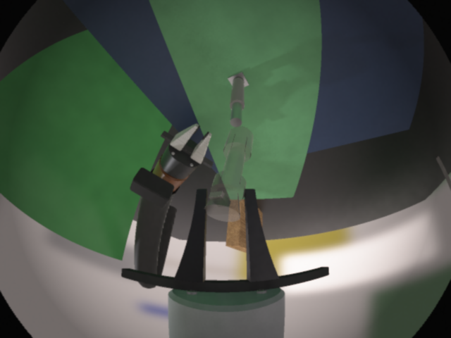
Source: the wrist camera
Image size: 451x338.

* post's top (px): [236, 122]
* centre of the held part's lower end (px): [241, 136]
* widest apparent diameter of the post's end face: 12 px
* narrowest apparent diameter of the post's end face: 9 px
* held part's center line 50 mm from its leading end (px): [230, 180]
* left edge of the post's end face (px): [230, 122]
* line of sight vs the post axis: 37°
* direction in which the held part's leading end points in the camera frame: [0.22, -0.74, 0.63]
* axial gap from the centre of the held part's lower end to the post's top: 10.9 mm
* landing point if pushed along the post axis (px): [241, 128]

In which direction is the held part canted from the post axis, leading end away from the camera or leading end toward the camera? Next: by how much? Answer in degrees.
away, 5°

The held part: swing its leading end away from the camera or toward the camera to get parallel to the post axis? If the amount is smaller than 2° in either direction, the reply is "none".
toward

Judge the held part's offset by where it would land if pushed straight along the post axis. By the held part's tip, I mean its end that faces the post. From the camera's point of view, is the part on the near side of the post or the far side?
The far side.

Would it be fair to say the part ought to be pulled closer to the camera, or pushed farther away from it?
pulled

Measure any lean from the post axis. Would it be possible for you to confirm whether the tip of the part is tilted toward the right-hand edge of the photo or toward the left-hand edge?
It is tilted toward the right-hand edge.
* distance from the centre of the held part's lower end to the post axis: 8.8 mm
